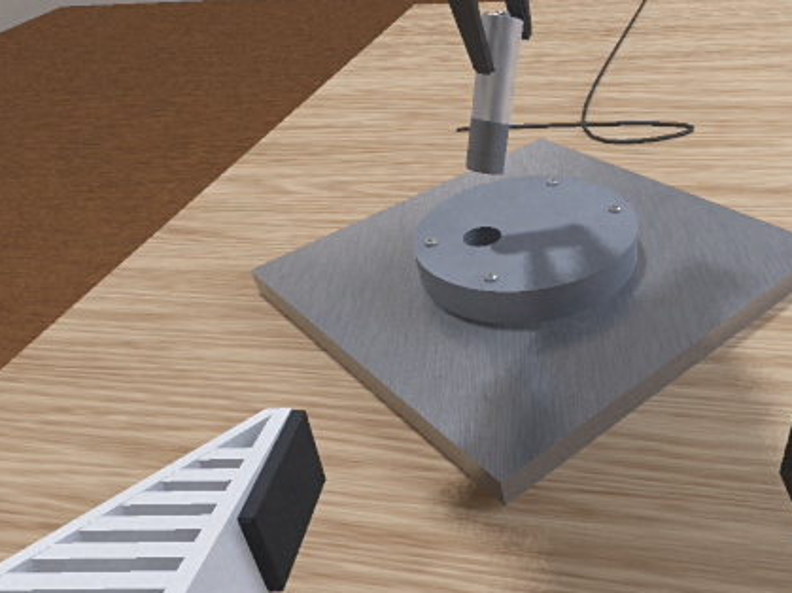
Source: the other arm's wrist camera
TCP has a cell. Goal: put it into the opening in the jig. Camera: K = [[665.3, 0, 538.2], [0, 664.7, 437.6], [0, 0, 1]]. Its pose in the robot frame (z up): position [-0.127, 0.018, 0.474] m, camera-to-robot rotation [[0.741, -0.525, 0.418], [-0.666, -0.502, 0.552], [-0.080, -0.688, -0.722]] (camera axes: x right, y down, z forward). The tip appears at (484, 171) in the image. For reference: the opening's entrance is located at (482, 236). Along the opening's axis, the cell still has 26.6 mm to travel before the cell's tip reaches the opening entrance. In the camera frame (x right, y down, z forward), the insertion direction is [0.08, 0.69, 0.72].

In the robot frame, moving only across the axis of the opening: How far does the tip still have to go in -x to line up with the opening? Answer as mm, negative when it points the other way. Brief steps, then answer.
Move right ≈ -4.6 mm, along [0.82, -0.57, 0.00]
Move away from the camera ≈ 0.6 mm, along [0.57, 0.82, 0.00]
x: -4.6 × 0.82 + 0.6 × 0.57 = -3.4 mm
=> 3.4
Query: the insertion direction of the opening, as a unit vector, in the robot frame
[0.00, 0.00, -1.00]
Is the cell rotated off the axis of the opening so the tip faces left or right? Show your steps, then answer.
Tip at (484, 171)
50 mm back along its center line: (502, 16)
If it were straight, that would be at (462, 19)
The difference has a component of 41.8 px right
At about 3.02 px/mm, that's 41.8 / 3.02 = 13.8 mm
Its rear end leans asin(13.8 / 50) = 16° that way, so its tip points left
=> left
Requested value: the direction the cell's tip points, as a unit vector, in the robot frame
[-0.39, -0.07, -0.92]
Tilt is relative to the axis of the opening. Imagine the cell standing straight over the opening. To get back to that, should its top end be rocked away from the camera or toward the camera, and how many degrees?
Toward the camera, 17 degrees.
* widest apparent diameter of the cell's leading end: 38 px
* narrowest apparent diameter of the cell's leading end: 5 px
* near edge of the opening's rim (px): (483, 246)
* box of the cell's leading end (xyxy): [465, 167, 503, 175]
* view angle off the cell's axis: 83°
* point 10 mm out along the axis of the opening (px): (478, 213)
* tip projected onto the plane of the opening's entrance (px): (493, 235)
